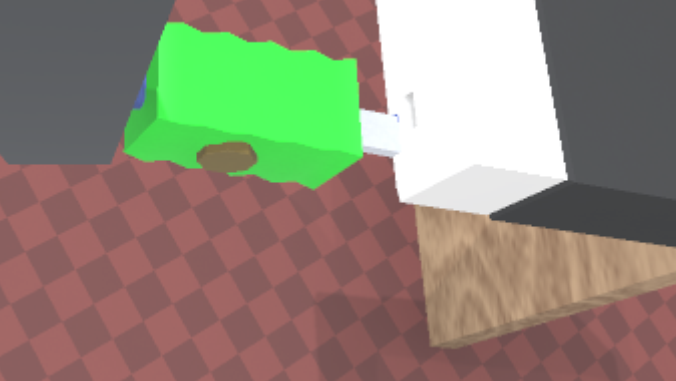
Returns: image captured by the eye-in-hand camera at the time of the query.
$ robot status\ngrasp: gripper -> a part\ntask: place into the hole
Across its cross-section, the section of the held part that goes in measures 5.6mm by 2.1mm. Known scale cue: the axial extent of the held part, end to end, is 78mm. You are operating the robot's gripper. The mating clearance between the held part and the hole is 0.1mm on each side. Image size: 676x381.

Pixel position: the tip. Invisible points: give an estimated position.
(395, 136)
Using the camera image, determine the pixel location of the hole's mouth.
(410, 111)
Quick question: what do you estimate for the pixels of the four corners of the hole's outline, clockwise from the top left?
(403, 96), (412, 91), (416, 126), (407, 131)
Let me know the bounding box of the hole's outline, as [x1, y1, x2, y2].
[403, 91, 416, 131]
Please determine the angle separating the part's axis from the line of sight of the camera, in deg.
58.7 degrees
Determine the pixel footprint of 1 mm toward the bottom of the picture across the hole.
6.5
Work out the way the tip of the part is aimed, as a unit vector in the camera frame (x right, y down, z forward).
[0.94, 0.18, 0.30]
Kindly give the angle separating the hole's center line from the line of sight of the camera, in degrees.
55.6 degrees
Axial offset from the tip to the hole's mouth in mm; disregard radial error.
8.5 mm
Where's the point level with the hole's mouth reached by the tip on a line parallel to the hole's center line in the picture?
(445, 145)
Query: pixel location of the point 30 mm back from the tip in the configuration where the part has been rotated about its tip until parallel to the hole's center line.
(204, 103)
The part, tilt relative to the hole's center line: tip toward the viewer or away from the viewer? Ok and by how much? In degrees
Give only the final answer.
Toward, 2.6 degrees
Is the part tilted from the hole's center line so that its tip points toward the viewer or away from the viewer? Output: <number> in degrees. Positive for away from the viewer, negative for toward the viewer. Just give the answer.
-2.6
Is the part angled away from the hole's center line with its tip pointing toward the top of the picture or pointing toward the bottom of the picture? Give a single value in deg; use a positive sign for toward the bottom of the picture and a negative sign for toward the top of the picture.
0.6
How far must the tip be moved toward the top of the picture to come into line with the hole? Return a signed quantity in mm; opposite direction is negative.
4.1
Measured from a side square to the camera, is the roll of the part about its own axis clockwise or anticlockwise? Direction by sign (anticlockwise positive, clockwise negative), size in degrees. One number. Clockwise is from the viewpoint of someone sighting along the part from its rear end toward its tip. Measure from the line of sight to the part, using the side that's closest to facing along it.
27.5
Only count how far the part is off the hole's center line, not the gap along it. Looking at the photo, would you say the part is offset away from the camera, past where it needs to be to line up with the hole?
No
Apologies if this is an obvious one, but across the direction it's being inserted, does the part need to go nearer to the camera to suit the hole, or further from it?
further
